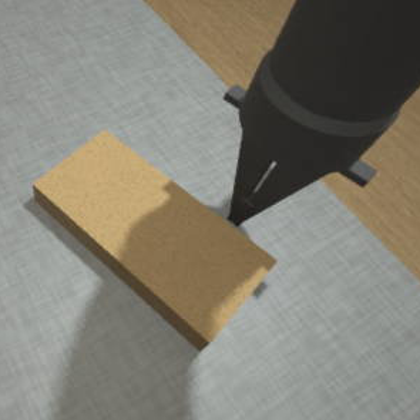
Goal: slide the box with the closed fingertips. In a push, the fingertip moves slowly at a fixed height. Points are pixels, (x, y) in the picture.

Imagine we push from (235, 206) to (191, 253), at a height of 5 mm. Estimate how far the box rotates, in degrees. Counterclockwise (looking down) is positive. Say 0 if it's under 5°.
-17
